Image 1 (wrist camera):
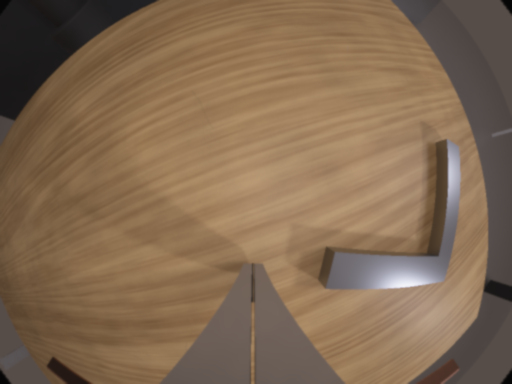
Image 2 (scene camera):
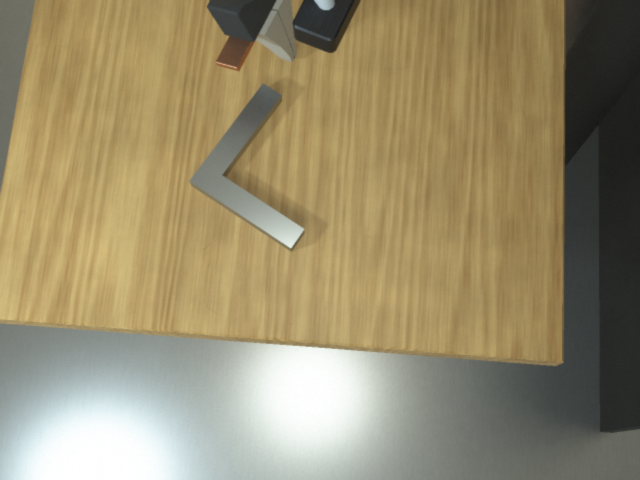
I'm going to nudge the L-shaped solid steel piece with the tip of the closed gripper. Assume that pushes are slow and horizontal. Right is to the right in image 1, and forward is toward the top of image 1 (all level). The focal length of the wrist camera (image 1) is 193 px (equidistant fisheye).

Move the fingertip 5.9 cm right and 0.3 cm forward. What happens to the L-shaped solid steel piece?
It slides along with almost no turn.

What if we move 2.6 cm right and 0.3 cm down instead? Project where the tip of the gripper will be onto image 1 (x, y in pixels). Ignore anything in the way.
(298, 267)
